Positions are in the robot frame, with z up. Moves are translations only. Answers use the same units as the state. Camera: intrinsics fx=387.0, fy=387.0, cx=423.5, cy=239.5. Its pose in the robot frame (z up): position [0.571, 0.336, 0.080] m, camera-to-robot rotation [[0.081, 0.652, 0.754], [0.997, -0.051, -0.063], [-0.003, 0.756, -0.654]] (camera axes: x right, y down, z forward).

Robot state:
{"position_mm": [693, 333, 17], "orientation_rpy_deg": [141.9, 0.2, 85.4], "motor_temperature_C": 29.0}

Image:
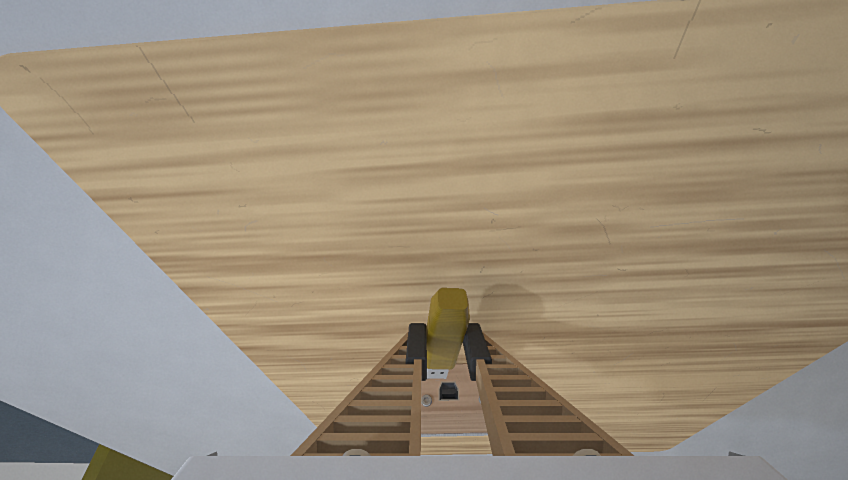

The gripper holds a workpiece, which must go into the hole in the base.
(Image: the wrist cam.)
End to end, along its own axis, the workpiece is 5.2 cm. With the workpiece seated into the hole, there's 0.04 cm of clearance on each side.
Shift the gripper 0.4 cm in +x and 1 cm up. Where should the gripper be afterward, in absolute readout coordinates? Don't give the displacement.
[697, 333, 27]
